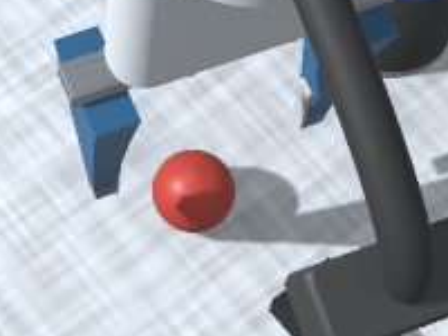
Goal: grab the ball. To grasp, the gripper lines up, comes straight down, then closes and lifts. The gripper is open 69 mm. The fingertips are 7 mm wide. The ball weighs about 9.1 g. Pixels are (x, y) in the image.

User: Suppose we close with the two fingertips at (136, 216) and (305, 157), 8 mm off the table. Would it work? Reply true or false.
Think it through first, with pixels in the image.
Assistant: Way in: clear.
The fingers overlap it by 23 mm from their tips.
Width at the pads: 30 mm
Once gripped, the pads press on it head-on.
Weight: about 9.1 g
Center of mass: (193, 191), 1 mm horizontally from the middle of where it's gripped
The pads can hold that.
Answer: true
